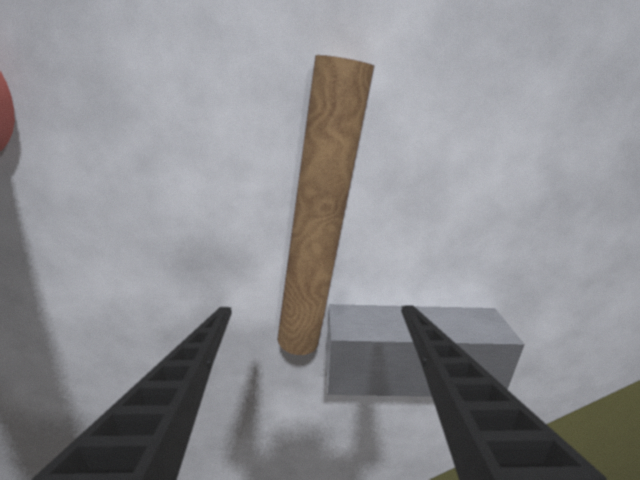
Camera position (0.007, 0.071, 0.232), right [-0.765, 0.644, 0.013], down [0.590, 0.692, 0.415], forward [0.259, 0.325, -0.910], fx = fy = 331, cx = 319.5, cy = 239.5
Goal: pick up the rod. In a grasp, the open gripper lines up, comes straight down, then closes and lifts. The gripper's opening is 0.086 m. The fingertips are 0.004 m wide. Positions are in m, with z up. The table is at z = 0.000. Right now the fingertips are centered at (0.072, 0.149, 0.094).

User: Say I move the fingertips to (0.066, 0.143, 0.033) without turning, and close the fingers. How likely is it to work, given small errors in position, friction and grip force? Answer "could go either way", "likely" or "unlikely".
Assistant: unlikely

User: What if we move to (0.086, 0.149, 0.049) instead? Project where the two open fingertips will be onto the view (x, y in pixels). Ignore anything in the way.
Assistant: (232, 279) and (366, 278)

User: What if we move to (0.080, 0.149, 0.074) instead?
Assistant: (229, 296) and (381, 295)

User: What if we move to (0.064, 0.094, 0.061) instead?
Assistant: (181, 199) and (341, 198)

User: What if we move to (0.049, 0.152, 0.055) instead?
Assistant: (277, 252) and (420, 251)
